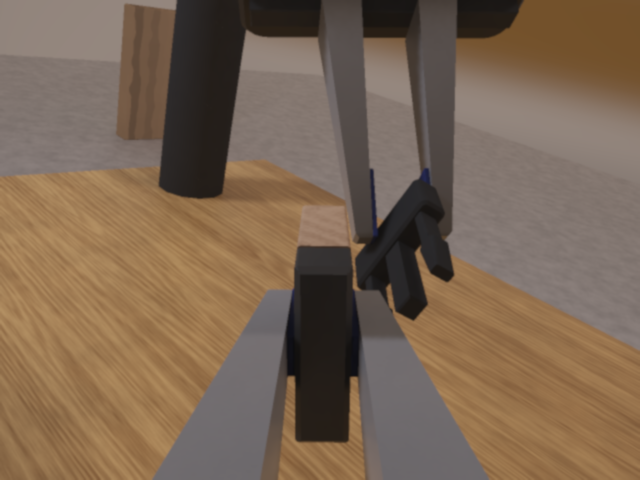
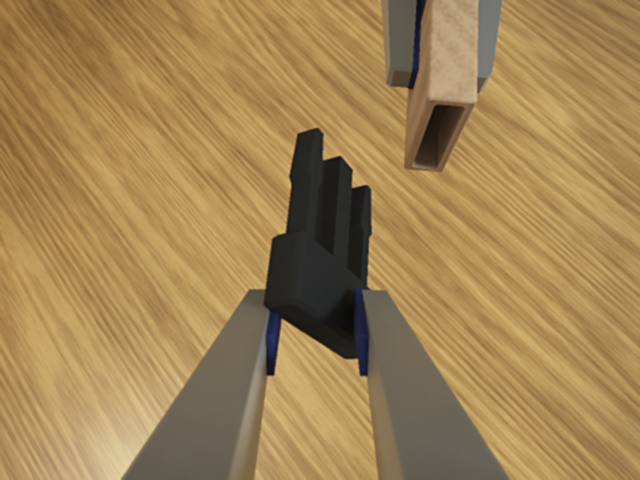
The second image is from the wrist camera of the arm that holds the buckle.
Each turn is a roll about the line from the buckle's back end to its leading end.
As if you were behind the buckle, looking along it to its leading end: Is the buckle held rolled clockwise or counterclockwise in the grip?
counterclockwise

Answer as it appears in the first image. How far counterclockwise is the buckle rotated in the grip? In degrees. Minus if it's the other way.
-30

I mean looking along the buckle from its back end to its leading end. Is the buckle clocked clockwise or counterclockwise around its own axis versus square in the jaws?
counterclockwise

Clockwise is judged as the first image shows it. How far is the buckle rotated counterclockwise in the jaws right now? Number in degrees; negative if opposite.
-30
